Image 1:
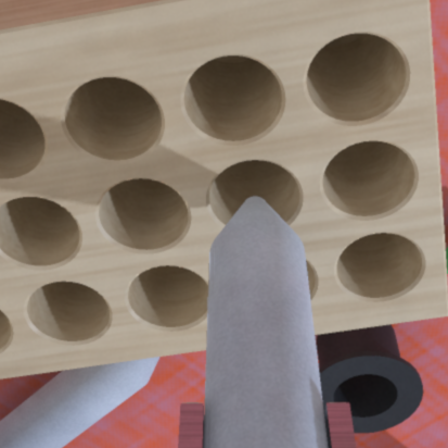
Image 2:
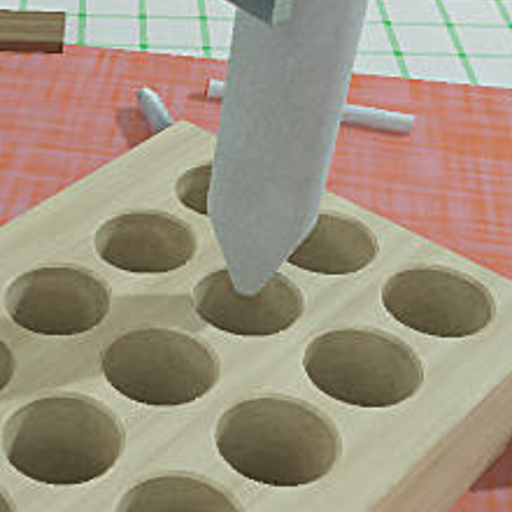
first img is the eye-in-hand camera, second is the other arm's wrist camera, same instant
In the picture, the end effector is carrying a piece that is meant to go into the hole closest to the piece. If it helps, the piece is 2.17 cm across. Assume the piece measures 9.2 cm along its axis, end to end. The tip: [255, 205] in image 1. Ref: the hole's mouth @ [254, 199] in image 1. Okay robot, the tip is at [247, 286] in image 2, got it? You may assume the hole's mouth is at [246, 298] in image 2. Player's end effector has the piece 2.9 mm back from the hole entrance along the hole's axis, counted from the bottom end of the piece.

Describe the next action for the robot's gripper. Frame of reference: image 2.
It's lined up and straight, so push it straight in.
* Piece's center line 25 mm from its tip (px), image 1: [257, 272]
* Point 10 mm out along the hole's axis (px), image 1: [255, 224]
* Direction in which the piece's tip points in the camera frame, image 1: [-0.01, -0.55, 0.84]
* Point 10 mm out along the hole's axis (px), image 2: [253, 261]
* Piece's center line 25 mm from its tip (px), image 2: [266, 187]
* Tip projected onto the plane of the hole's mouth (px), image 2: [244, 297]
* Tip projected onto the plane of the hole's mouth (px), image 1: [254, 198]
